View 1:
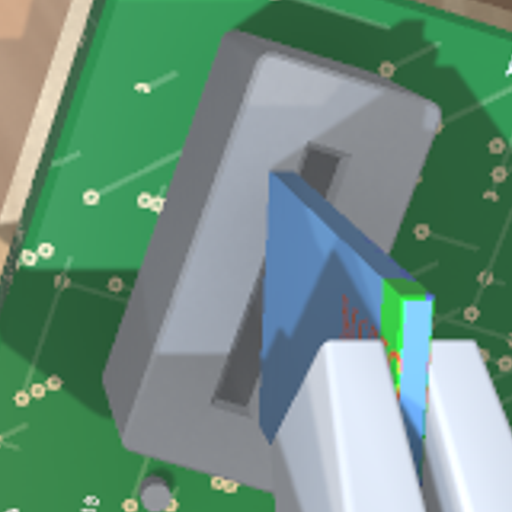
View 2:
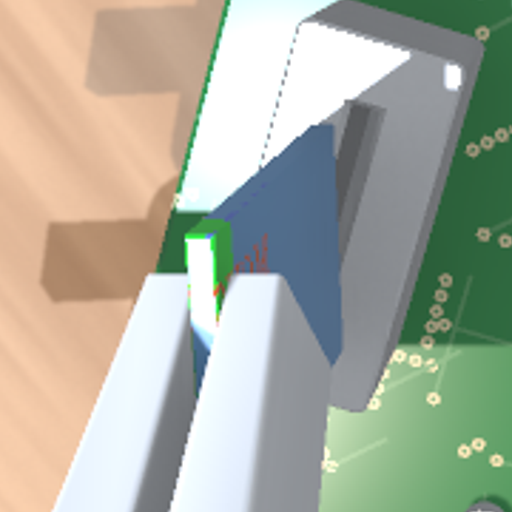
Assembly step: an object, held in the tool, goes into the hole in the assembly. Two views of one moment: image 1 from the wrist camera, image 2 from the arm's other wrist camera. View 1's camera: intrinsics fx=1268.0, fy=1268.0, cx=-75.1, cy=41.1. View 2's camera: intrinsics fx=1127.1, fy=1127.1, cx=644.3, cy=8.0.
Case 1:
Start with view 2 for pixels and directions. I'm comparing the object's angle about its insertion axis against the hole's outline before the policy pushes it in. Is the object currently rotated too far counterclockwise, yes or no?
Yes.

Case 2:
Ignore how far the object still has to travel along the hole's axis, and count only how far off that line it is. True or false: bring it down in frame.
False

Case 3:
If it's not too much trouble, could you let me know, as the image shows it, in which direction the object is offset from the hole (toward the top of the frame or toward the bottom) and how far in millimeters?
Toward the bottom of the frame, 1.5 mm

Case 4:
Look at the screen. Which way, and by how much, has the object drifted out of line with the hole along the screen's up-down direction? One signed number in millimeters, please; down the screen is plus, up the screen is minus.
+1.5 mm
